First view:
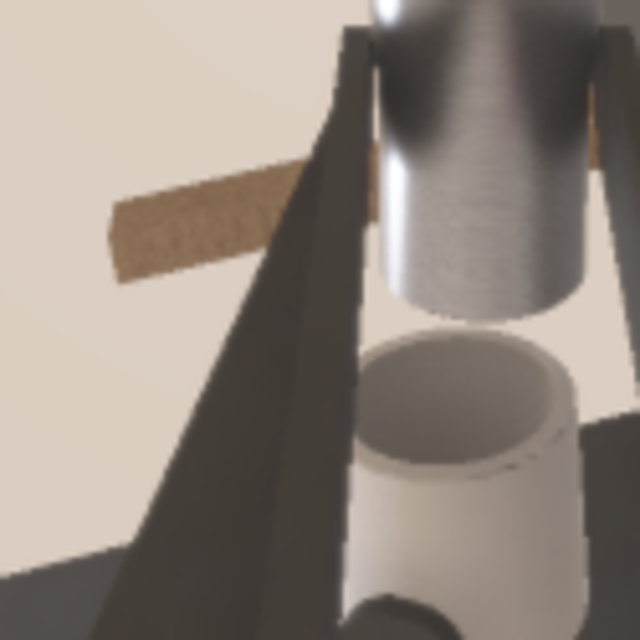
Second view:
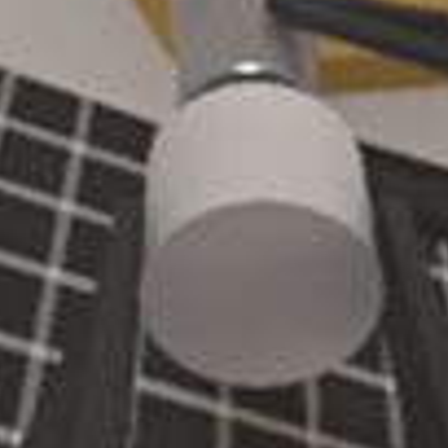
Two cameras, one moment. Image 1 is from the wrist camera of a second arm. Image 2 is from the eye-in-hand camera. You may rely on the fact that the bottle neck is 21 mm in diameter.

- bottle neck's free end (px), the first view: [482, 266]
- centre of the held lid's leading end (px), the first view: [448, 396]
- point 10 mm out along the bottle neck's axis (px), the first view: [481, 356]
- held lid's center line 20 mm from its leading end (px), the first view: [461, 570]
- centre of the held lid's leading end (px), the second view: [254, 171]
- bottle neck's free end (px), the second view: [251, 133]
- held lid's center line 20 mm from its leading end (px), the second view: [260, 281]
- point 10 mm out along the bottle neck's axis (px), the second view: [253, 173]
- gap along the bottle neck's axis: 15 mm
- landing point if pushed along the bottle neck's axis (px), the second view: [250, 111]
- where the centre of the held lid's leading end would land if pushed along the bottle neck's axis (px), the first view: [448, 260]
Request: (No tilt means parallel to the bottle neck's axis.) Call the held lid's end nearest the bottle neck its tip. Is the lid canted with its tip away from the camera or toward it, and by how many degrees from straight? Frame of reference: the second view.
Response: Tip toward the camera, 4°
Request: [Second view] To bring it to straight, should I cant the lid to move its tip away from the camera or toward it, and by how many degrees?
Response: Tip away from the camera, 4°
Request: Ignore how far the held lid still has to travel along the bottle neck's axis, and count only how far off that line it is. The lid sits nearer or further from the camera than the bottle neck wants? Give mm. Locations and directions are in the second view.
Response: Nearer, 4 mm.
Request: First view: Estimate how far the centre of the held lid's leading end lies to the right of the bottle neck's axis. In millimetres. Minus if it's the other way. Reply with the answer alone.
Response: -3
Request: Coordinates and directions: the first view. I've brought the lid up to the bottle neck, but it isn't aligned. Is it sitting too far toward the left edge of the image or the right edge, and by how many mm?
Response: The left edge, 3 mm
